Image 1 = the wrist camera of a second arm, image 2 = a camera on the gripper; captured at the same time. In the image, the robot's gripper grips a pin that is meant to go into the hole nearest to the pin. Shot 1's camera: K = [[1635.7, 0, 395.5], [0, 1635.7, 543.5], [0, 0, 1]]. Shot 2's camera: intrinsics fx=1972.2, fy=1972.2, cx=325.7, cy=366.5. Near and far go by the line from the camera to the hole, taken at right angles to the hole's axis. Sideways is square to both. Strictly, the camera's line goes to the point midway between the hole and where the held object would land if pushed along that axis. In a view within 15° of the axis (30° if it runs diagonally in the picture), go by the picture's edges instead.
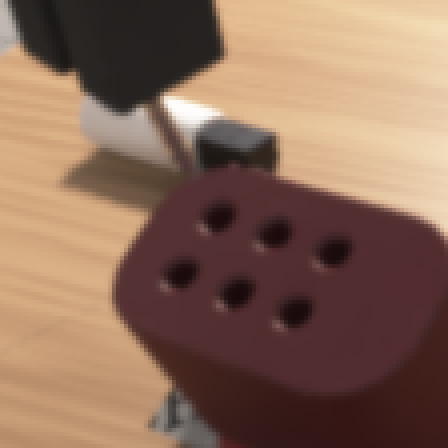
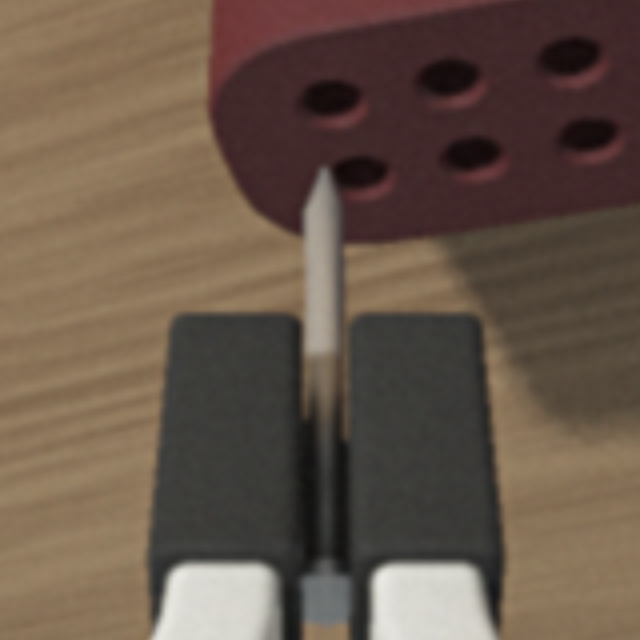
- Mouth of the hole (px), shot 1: (217, 216)
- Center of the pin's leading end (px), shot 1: (194, 178)
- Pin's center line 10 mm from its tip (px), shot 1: (163, 121)
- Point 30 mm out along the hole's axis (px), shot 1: (106, 48)
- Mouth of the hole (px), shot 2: (331, 104)
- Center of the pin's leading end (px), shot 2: (325, 169)
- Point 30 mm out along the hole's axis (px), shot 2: (332, 442)
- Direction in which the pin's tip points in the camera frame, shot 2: [0.00, -0.79, 0.61]
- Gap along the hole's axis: 6.7 mm
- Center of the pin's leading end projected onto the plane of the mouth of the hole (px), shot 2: (325, 101)
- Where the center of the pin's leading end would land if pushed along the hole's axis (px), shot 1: (217, 212)
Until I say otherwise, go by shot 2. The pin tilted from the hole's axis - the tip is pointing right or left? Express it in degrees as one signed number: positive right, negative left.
0
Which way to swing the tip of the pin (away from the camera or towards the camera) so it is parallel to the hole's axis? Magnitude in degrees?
Towards, 4°
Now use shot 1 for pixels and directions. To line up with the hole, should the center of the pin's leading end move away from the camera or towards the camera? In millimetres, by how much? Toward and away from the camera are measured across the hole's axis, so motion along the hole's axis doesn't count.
Towards, 0.6 mm
